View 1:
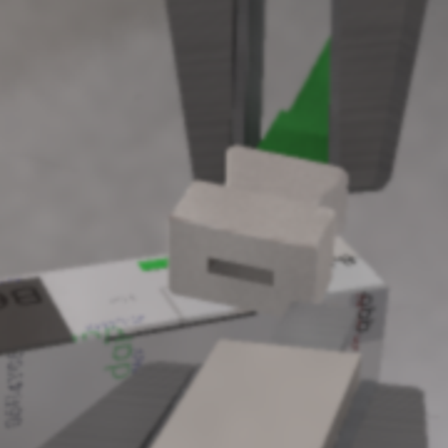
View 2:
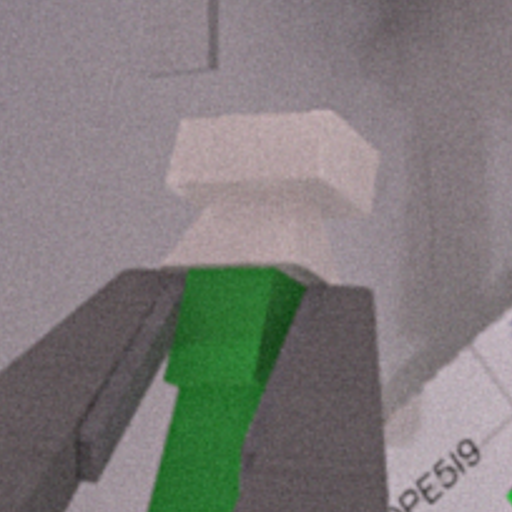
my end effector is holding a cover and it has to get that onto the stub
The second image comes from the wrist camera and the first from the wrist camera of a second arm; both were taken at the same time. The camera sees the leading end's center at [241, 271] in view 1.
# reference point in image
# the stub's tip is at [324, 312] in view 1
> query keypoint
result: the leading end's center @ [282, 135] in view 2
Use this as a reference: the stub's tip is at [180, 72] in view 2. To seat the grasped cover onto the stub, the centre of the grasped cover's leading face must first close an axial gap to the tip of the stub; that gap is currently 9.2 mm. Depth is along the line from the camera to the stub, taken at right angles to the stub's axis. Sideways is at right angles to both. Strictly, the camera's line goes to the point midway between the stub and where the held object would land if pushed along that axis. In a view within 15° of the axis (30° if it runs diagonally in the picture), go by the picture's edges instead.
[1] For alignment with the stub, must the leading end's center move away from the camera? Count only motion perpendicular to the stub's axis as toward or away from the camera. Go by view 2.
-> Yes
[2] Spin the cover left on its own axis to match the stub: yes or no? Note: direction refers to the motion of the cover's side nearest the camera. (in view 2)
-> No
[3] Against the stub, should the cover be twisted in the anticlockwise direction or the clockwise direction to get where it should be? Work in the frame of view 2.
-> clockwise
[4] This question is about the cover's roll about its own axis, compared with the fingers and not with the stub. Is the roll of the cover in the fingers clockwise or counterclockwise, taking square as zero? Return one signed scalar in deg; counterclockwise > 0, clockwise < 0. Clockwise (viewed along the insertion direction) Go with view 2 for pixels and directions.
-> 21
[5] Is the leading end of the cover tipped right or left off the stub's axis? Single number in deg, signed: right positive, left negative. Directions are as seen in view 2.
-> 12
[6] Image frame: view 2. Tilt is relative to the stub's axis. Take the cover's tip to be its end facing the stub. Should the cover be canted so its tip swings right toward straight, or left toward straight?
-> Left
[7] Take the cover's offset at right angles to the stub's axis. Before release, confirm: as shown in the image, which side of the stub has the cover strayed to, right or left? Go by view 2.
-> Right
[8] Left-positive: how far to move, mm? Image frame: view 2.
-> 11.8 mm
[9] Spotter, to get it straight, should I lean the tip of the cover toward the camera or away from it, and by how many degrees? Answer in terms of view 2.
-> Toward the camera, 13°
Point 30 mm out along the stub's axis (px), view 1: [370, 222]
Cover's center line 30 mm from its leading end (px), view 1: [314, 142]
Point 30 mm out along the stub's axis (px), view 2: [179, 324]
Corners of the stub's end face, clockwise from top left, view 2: [143, 75], [208, 67], [217, 70], [153, 78]
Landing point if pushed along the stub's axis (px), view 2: [281, 60]
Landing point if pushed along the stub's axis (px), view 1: [220, 302]
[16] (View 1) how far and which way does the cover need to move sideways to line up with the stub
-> 12.1 mm right
